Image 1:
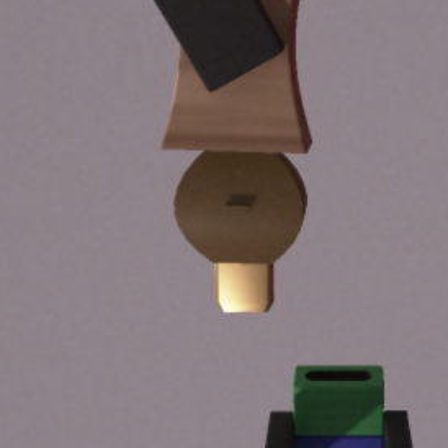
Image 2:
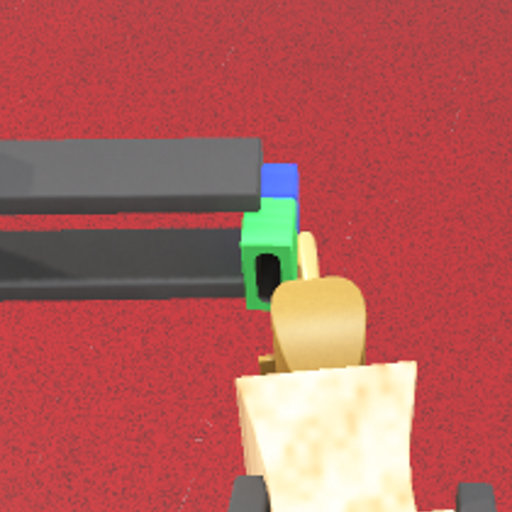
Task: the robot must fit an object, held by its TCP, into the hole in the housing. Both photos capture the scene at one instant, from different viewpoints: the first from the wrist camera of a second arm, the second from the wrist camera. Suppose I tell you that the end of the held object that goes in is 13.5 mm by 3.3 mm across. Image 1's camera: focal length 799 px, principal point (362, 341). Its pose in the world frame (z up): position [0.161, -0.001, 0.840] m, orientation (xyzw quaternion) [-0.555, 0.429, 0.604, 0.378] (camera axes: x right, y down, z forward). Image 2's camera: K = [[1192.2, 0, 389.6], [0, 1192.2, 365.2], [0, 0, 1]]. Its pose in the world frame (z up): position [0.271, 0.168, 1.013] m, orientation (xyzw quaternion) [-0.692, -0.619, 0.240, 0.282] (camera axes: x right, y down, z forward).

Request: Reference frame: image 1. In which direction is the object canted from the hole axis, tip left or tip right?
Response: Left
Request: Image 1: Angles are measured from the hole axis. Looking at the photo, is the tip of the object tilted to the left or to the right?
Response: To the left.
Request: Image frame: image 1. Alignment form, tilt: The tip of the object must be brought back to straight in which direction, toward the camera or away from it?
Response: The tip must be brought back 8° away from the camera.
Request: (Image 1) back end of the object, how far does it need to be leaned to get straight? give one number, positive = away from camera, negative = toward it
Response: -8°
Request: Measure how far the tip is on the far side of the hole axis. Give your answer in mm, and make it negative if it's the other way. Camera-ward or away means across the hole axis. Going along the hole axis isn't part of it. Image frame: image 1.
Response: +10
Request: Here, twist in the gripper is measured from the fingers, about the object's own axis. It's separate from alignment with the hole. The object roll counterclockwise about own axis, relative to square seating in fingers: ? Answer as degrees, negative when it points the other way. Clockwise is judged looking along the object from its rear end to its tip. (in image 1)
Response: 0
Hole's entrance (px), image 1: (338, 375)
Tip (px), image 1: (244, 309)
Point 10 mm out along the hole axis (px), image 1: (338, 336)
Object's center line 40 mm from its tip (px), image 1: (241, 130)
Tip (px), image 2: (305, 252)
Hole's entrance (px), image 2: (268, 279)
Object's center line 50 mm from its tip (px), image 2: (336, 490)
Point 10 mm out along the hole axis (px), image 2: (265, 316)
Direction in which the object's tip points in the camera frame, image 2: [-0.14, -0.80, 0.58]
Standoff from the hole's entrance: 13 mm
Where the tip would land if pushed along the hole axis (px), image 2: (308, 203)
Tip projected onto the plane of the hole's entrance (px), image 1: (247, 358)
